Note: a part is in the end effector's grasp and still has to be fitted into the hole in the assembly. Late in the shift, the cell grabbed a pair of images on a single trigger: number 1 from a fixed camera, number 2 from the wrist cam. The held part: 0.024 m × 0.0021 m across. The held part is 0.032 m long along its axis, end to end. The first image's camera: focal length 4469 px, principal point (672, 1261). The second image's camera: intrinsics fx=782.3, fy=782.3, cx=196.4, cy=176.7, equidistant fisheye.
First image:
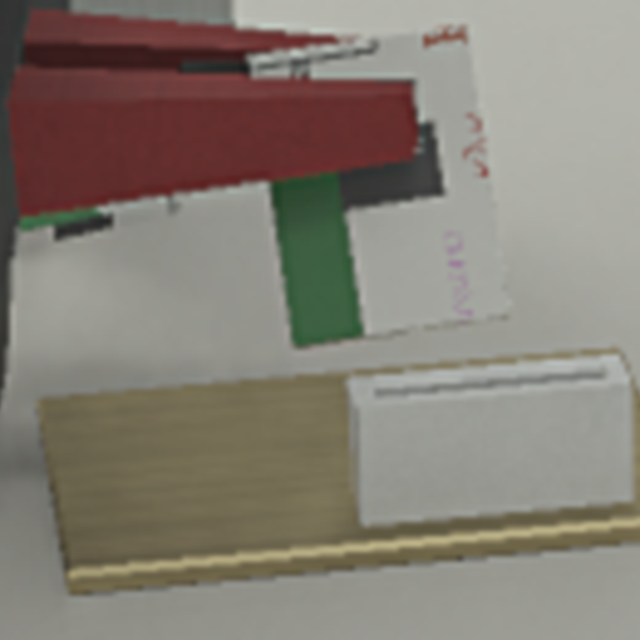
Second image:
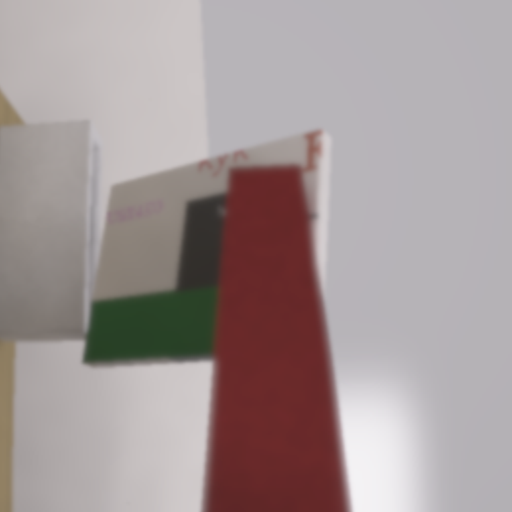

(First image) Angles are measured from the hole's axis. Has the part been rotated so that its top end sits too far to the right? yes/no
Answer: no
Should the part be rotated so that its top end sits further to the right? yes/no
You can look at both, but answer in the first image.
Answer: yes
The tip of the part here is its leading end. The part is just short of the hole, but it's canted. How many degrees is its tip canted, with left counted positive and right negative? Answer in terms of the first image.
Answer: -6°
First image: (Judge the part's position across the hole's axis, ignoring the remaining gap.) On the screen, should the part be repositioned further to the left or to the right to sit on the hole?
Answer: It should be repositioned further to the right.
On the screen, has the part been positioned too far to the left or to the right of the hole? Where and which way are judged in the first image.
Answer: It has been positioned too far to the left.
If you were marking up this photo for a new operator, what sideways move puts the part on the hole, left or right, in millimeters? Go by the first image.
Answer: Right, 9 mm
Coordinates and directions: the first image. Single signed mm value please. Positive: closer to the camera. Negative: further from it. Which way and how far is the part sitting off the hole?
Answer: -7
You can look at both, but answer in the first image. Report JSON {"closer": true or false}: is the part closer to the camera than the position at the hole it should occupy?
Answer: {"closer": false}
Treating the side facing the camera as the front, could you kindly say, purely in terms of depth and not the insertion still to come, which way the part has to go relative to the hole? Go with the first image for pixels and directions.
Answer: Toward the front
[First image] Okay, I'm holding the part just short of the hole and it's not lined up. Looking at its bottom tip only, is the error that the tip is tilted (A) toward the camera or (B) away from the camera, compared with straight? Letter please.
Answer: A
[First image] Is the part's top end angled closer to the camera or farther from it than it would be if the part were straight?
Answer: It's angled farther from the camera.
